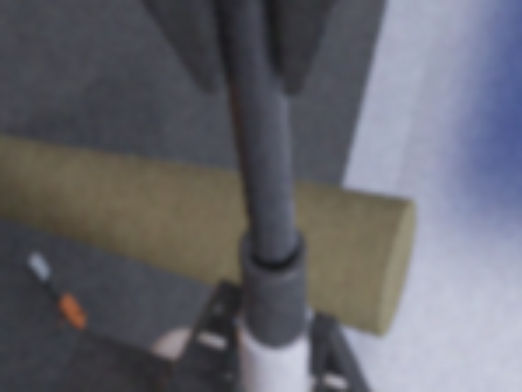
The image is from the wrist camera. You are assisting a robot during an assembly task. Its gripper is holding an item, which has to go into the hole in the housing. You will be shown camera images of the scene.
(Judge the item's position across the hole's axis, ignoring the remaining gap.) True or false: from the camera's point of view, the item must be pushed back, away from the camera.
True
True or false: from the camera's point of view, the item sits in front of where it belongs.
True
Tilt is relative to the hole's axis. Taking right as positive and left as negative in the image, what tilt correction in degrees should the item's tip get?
-2°
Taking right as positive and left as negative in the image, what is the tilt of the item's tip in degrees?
2°
